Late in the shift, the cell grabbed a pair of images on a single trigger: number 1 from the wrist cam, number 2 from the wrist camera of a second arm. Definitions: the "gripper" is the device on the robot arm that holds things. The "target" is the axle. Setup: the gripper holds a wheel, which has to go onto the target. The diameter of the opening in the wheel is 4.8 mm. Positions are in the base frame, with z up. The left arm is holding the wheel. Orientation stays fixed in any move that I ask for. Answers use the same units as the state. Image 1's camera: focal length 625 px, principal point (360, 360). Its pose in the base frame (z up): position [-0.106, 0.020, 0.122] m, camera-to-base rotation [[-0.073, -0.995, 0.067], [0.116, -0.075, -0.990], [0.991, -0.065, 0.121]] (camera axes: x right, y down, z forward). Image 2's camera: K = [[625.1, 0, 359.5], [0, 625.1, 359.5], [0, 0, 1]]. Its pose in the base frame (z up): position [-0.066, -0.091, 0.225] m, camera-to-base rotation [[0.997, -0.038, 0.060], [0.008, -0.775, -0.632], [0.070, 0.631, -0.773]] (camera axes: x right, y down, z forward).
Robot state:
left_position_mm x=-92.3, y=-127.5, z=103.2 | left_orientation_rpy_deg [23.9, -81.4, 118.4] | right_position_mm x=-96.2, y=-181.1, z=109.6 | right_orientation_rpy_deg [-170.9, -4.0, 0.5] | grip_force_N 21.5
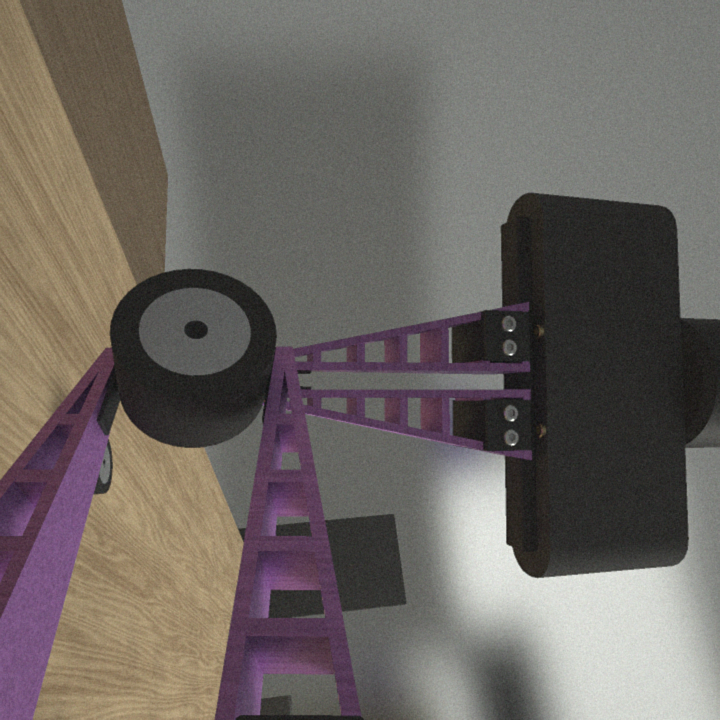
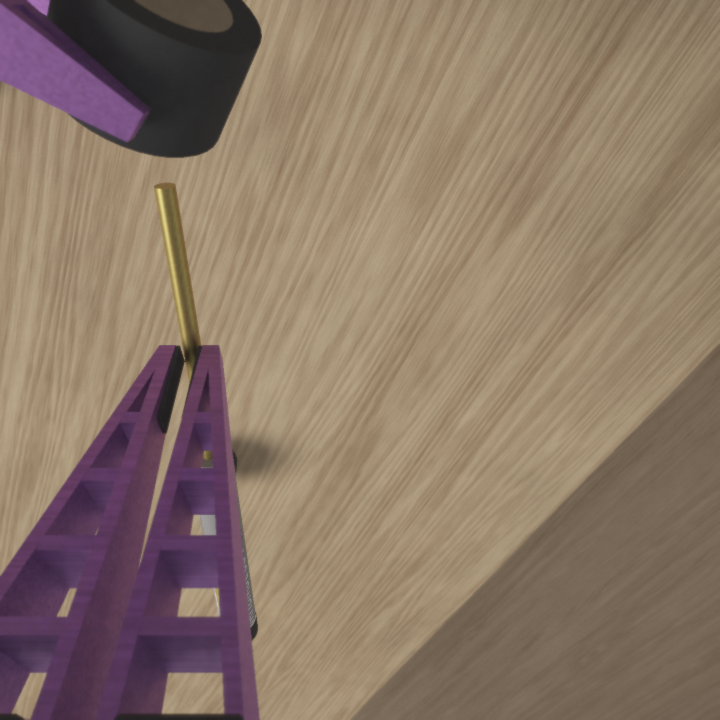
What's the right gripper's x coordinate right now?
-96.2 mm

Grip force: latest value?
21.5 N
